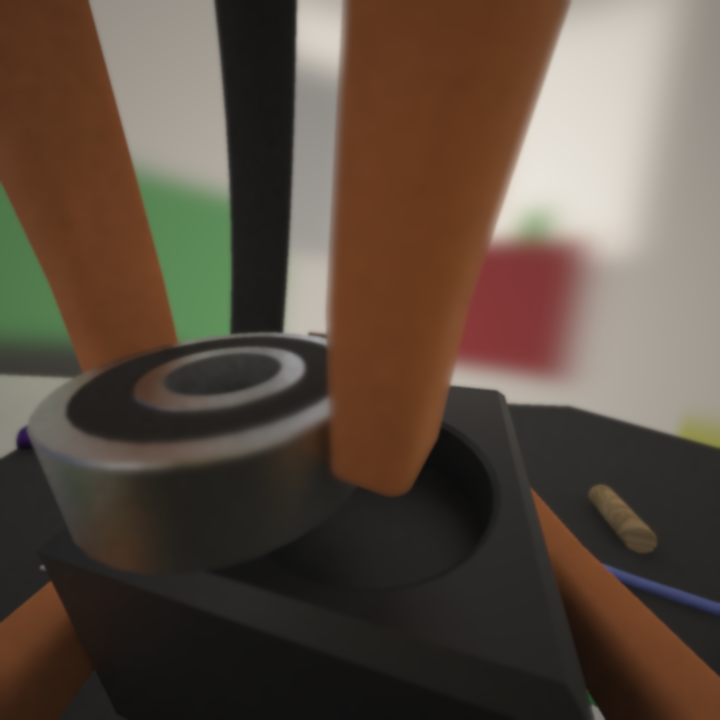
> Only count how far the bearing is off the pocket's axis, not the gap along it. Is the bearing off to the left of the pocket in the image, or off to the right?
It's off to the left.
